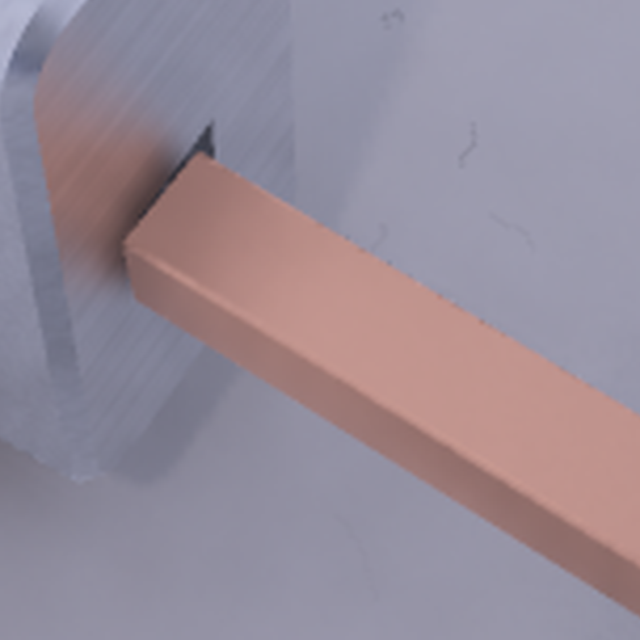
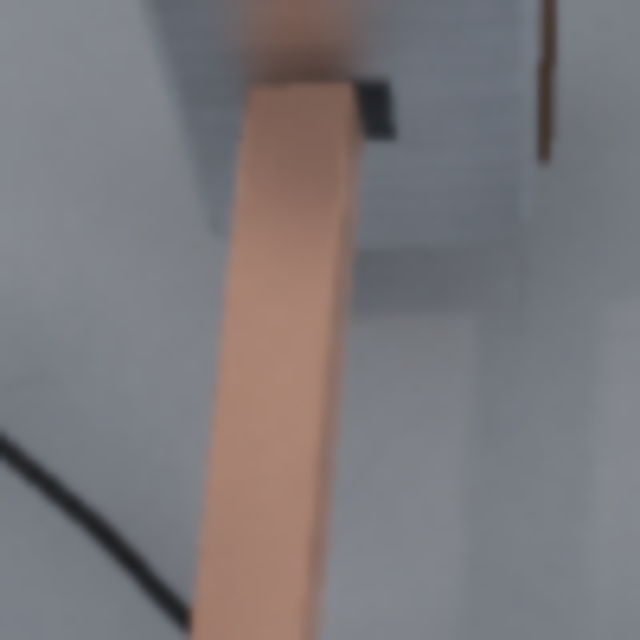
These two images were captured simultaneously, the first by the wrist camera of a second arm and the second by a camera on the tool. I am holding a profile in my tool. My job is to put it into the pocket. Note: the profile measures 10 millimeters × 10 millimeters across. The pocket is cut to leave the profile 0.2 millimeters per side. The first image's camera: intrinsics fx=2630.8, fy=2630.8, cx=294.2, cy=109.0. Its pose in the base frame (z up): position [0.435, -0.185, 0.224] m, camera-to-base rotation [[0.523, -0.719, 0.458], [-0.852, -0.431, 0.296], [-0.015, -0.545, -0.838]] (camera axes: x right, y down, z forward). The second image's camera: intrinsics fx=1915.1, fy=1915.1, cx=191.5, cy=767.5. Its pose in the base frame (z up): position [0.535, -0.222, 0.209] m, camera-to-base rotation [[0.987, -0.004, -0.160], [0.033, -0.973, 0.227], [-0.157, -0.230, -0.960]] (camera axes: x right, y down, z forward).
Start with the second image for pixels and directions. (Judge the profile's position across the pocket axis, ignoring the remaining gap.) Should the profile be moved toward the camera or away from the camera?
away from the camera
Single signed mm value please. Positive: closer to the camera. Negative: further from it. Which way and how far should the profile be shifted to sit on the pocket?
-1.3
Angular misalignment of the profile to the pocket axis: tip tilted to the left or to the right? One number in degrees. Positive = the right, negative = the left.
3.8
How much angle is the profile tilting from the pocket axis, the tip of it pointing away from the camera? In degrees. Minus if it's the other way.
-0.3
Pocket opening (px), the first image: [179, 204]
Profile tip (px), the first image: [167, 226]
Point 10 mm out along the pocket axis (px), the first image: [286, 260]
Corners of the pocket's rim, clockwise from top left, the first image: [211, 120], [217, 189], [146, 285], [138, 219]
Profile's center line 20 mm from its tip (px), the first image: [379, 356]
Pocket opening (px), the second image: [338, 113]
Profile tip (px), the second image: [306, 114]
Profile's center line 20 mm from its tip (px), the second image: [287, 309]
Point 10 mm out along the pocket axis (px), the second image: [337, 208]
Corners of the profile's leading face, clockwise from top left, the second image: [245, 86], [352, 82], [365, 142], [263, 144]
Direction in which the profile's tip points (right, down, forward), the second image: [0.10, -0.97, 0.22]
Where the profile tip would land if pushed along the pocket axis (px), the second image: [306, 106]
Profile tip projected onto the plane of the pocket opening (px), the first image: [157, 221]
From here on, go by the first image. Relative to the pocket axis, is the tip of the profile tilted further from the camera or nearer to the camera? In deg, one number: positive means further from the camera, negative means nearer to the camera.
1.7
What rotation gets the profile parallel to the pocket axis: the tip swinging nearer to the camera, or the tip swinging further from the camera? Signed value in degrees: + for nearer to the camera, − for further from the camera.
1.7
